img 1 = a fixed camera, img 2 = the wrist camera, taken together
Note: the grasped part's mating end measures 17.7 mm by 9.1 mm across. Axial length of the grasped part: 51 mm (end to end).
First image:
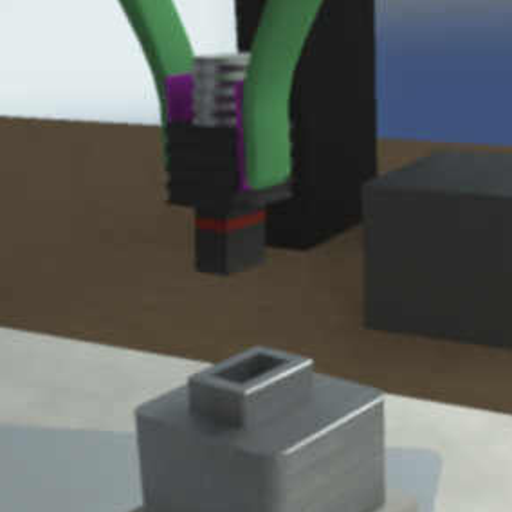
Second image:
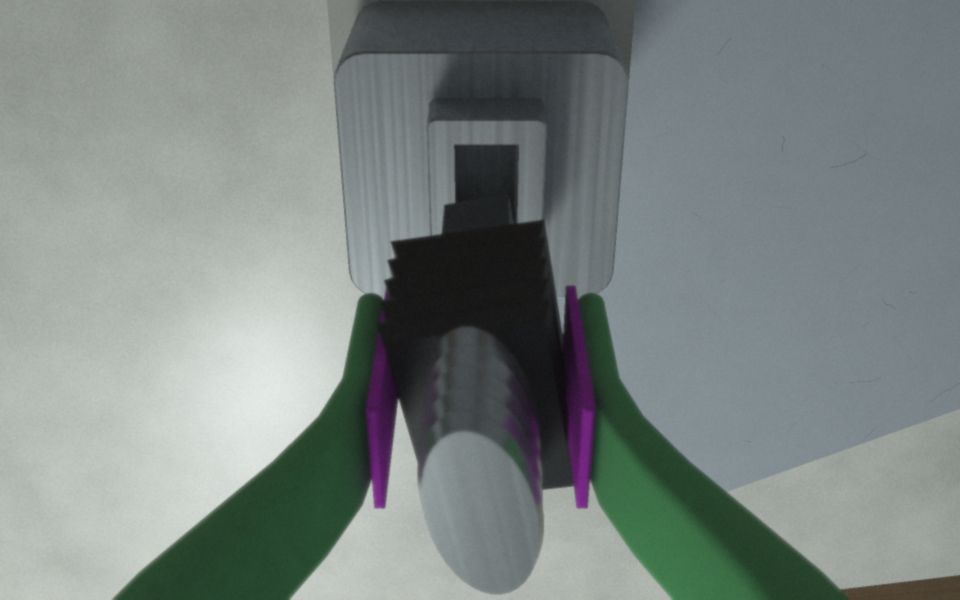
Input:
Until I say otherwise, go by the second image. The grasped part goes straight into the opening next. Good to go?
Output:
Not yet. Tilt the grasped part's tail end 4 degrees towards the camera, pivoting on its tip. Roll it 10 degrees clockwise, as seen from its tail end. Shift the grasped part 5 mm away from the camera. Then guide it straight in.
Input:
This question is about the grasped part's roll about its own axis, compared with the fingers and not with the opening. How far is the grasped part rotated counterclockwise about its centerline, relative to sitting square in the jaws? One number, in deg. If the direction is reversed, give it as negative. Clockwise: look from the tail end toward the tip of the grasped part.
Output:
10
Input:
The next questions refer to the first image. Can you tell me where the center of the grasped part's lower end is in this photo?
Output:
(230, 267)
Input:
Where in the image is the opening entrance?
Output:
(250, 368)
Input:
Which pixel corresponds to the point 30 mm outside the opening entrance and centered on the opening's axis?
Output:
(244, 257)
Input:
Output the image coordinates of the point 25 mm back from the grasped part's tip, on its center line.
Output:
(230, 166)
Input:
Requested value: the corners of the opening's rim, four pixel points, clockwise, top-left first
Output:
(209, 375), (259, 352), (290, 360), (241, 384)
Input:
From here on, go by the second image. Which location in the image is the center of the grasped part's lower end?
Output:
(487, 249)
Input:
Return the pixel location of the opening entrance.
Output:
(486, 197)
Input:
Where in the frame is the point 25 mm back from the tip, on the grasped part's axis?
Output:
(484, 357)
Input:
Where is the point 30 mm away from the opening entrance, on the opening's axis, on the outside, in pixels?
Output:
(487, 285)
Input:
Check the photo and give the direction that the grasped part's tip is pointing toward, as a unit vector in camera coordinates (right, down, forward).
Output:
[0.02, -0.58, 0.81]
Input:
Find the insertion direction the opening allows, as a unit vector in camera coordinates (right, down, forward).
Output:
[0.00, -0.52, 0.85]
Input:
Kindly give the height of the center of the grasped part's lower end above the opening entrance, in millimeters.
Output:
29 mm
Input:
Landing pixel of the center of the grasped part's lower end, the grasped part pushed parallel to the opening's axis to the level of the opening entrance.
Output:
(486, 168)
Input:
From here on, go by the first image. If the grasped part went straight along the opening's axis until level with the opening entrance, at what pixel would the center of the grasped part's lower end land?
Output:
(237, 374)
